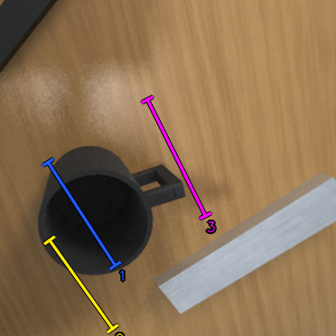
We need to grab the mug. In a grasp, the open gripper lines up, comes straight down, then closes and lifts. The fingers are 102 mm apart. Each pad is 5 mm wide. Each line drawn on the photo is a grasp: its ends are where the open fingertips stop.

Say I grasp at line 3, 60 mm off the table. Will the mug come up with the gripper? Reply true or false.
false
